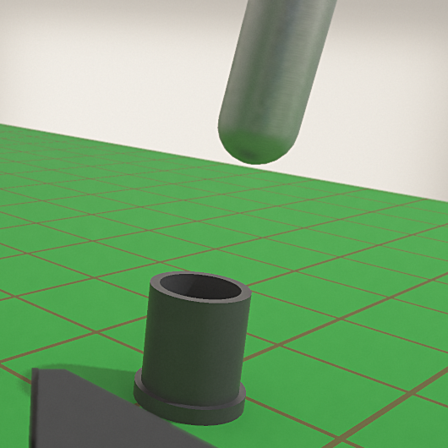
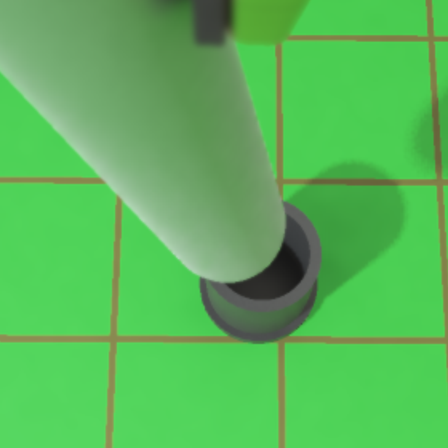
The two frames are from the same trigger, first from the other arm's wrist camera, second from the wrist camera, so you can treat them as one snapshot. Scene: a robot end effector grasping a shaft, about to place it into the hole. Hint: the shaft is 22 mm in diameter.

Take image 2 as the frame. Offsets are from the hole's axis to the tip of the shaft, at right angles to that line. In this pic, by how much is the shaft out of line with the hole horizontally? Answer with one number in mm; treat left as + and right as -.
+6.5 mm
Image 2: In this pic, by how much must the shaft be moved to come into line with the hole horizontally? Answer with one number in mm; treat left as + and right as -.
-6.5 mm
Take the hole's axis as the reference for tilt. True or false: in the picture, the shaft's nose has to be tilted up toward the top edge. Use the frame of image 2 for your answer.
False
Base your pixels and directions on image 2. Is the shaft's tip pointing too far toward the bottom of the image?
No
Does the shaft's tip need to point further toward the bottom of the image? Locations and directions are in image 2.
Yes
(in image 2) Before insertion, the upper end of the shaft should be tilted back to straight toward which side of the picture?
Right
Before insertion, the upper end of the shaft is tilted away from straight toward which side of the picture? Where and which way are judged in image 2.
Left
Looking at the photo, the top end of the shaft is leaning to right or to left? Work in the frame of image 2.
left
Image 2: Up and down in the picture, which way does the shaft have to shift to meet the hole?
Up
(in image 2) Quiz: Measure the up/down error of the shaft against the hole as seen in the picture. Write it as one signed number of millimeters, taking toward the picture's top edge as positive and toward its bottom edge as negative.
-7.0 mm
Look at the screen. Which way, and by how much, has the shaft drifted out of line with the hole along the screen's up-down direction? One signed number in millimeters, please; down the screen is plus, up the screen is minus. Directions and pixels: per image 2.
+7.0 mm
